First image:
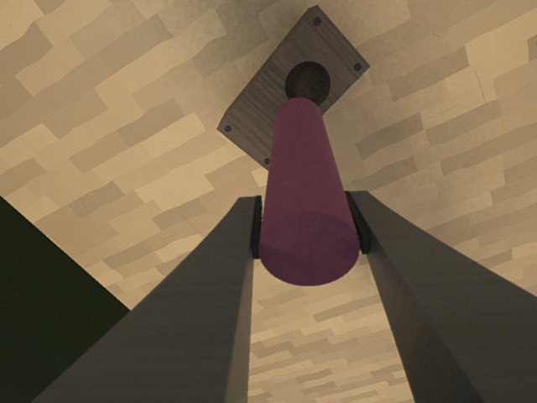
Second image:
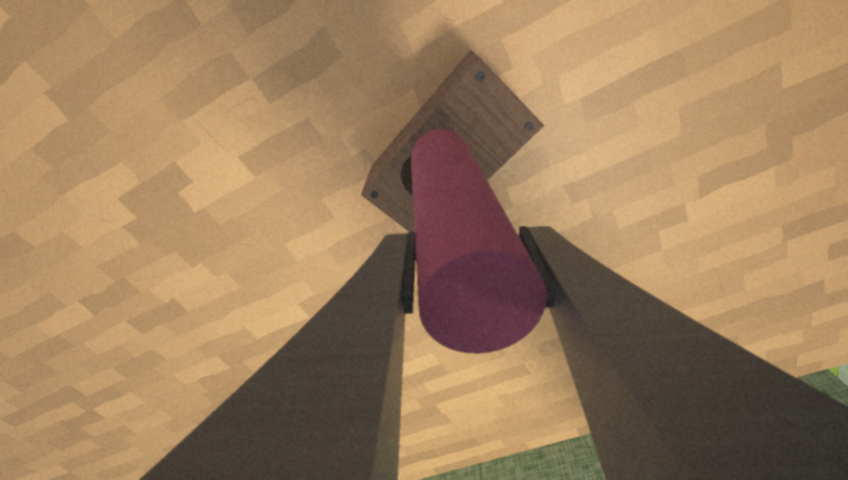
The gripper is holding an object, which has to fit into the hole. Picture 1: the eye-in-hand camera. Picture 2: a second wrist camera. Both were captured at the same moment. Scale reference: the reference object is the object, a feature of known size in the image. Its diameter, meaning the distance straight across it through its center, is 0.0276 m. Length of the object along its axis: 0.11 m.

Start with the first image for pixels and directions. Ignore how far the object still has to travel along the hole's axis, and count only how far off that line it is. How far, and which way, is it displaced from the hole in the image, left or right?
6.4 mm left

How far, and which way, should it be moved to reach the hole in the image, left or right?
6.4 mm right

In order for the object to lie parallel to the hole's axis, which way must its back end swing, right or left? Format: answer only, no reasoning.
right

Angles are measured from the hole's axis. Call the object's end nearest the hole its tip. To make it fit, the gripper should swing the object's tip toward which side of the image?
Left

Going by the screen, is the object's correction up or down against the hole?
The correction is up on the screen.

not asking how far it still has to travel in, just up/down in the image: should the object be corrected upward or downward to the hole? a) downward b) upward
b

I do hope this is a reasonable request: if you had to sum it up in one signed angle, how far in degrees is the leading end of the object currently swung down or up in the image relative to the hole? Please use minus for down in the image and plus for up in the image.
+3°

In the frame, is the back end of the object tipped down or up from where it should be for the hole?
down
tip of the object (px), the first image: (298, 121)
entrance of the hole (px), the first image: (307, 86)
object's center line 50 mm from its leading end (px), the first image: (301, 158)
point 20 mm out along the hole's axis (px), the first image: (311, 92)
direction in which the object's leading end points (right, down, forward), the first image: [0.06, -0.55, 0.83]
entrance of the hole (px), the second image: (426, 175)
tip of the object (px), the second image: (440, 158)
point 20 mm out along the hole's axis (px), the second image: (426, 190)
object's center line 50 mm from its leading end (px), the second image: (452, 199)
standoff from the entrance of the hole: 19.3 mm
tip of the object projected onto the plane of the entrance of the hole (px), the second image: (439, 146)
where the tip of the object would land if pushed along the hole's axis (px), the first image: (295, 113)
